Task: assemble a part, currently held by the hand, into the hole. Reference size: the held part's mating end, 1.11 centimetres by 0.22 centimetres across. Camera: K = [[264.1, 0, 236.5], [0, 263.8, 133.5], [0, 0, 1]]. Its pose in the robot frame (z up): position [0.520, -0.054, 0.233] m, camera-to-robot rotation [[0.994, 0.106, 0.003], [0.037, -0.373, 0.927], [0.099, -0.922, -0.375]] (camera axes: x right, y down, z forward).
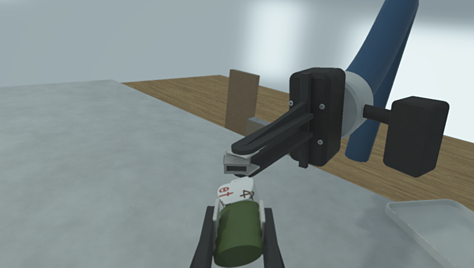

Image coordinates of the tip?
(240, 179)
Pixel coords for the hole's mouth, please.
(236, 169)
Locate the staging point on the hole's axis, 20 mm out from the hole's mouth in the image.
(235, 182)
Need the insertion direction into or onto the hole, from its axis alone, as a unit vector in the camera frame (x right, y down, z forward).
[0.02, -0.25, 0.97]
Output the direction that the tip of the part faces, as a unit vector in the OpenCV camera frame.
[0.02, -0.23, 0.97]
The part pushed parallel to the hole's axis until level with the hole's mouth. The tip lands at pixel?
(240, 174)
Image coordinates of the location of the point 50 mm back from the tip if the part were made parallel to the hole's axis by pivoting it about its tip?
(238, 228)
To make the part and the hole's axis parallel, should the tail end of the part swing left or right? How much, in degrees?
0°
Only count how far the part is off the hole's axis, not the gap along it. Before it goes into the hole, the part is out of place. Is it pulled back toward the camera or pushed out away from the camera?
Pushed out
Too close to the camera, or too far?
Too far.
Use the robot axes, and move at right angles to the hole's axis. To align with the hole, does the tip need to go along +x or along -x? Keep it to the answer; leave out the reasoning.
-x
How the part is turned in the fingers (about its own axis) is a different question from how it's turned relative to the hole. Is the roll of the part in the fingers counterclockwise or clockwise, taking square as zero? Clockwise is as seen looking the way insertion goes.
Counterclockwise
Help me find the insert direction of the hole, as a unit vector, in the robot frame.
[0.00, 0.99, -0.13]
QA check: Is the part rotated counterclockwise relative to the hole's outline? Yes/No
Yes
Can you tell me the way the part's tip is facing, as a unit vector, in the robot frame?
[0.00, 0.99, -0.15]
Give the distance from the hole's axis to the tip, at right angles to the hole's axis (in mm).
4.2 mm
